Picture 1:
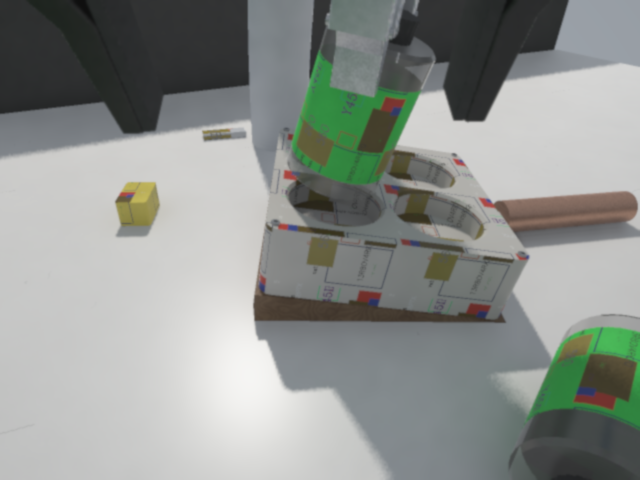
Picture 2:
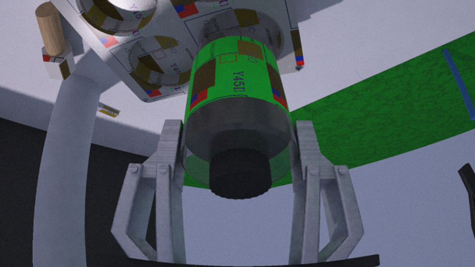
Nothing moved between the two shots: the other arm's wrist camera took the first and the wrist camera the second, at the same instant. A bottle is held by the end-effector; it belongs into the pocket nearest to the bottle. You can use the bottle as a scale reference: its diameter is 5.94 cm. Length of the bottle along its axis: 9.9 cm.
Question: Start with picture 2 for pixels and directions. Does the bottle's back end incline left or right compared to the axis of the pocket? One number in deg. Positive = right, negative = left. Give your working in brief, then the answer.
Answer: Leading end at (234, 62)
50 mm back along its center line: (236, 111)
If it were straight, that would be at (232, 119)
The difference has a component of 3.8 px right
At about 1.67 px/mm, that's 3.8 / 1.67 = 2.3 mm
Its back end leans asin(2.3 / 50) = 3° that way, so its leading end points left
=> 3
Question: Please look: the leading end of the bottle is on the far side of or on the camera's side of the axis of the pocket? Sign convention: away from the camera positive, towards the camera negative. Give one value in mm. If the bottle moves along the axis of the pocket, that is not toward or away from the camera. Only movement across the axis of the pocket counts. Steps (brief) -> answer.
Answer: Picture 2: leading end at (234, 62), pocket at (241, 44)
Picture 1: leading end at (331, 173), pocket at (335, 199)
Let g be the gap along the axis, d the offset away from picture 2's camera, and s the offset to the right in picture 2
s ≈ -5.2 mm
In picture 2 it looks 13.9 mm out along the axis: 0.63 g + 0.77 d + 0.02 s = 13.9
In picture 1 it looks 15.2 mm out along the axis: 0.89 g + 0.07 d - 0.45 s = 15.2
Solving: g = 13.9 mm, d = 6.8 mm
=> 6.8
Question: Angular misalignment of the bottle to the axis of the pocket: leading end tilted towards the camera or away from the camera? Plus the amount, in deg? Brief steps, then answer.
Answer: If it were straight, the bottle would be seen about 44° from end-on
It's seen about 35° from end-on
Its back end leans 44 - 35 = 9° towards the camera, so its leading end points away from the camera
=> 9° away
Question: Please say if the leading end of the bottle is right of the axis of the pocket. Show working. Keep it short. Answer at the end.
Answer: Leading end at (234, 62), pocket at (241, 44)
Gap along the axis ≈ 13.9 mm
Pushed straight in, it lands at (234, 50)
Its miss has a component of 6.8 px left
Scale that way ≈ 1.32 px/mm
Offset = 6.8 / 1.32 = 5.2 mm
=> No
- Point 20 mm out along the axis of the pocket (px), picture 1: (341, 170)
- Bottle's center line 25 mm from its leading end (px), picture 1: (344, 139)
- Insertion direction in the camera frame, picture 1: [-0.16, 0.82, 0.54]
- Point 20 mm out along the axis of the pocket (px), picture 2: (241, 62)
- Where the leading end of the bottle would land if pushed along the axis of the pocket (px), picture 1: (327, 193)
